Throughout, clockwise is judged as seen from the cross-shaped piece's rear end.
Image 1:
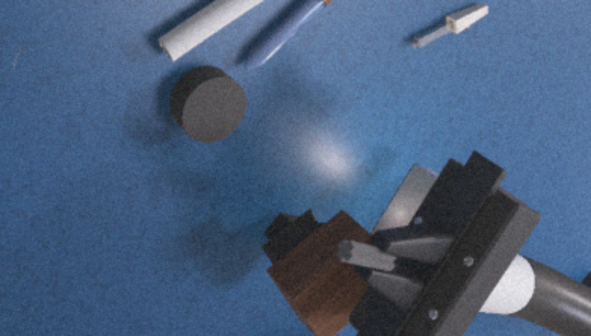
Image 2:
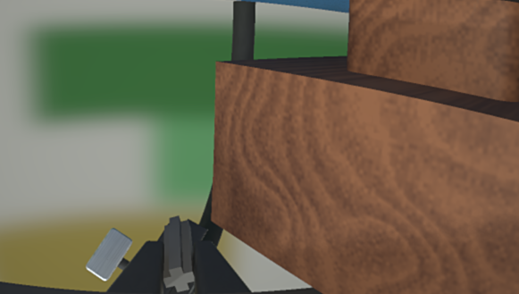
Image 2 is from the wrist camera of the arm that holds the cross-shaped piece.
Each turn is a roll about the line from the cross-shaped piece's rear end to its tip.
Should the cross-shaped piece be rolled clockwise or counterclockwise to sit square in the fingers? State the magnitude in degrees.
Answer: 16° clockwise
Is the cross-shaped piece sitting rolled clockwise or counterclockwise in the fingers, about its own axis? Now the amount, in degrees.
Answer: 16° counterclockwise
